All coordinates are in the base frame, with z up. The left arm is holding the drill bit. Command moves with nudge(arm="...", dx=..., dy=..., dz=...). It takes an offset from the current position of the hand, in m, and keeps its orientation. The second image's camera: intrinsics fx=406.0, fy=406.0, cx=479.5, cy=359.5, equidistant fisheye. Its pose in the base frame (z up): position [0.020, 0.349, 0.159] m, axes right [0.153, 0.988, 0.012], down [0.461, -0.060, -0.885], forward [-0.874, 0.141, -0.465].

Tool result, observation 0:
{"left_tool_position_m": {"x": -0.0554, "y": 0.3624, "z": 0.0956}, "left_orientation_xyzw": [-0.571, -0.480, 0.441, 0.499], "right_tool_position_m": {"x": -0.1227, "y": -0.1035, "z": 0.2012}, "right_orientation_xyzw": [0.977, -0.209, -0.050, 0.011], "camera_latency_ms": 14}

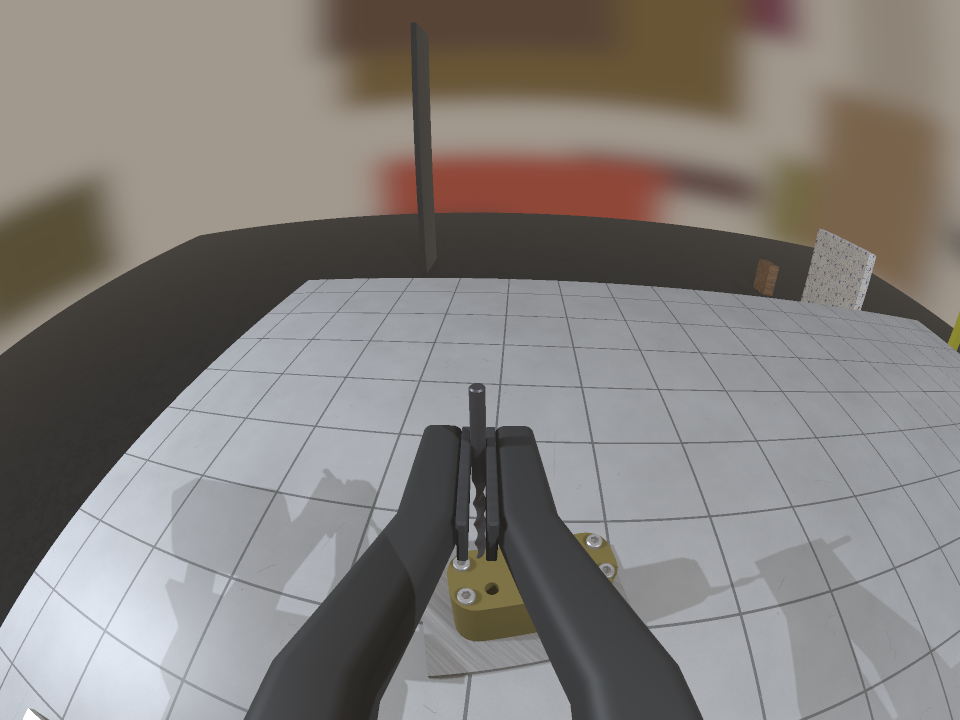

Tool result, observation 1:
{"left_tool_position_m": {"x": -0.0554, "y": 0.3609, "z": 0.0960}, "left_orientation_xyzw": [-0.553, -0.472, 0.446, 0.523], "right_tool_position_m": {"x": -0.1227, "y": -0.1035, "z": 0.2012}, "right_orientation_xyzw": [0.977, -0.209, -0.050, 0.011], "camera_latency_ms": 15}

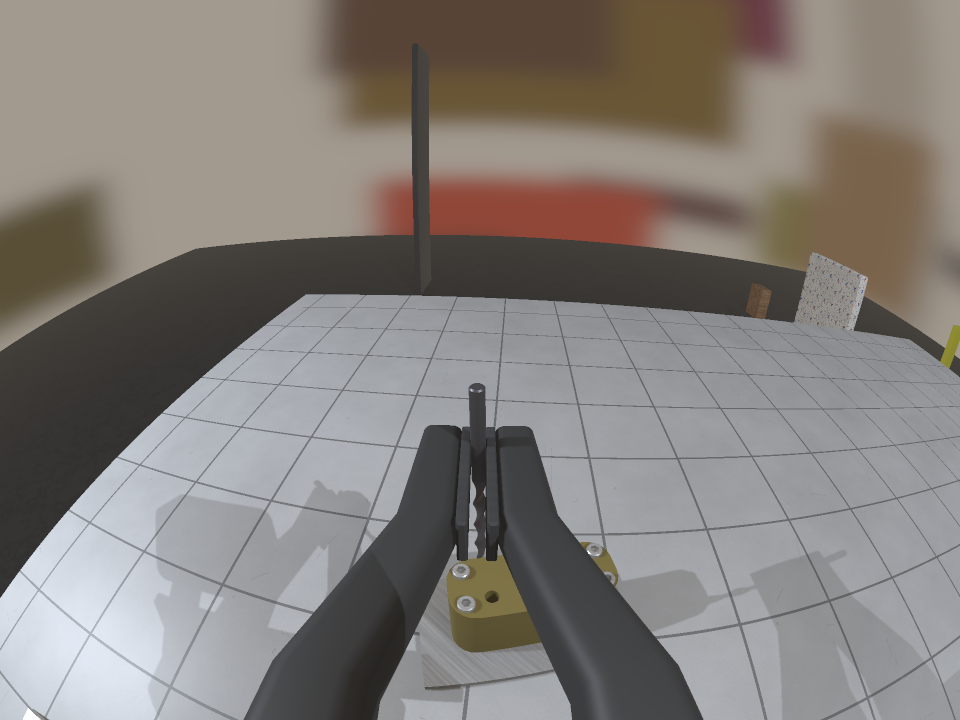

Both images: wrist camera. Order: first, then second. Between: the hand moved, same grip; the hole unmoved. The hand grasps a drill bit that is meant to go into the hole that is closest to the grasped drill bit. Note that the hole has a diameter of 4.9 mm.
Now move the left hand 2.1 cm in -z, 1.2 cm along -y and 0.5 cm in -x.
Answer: nudge(arm="left", dx=-0.0050, dy=-0.0120, dz=-0.0210)

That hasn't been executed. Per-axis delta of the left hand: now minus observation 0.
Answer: {"x": 0.0000, "y": -0.0015, "z": 0.0004}
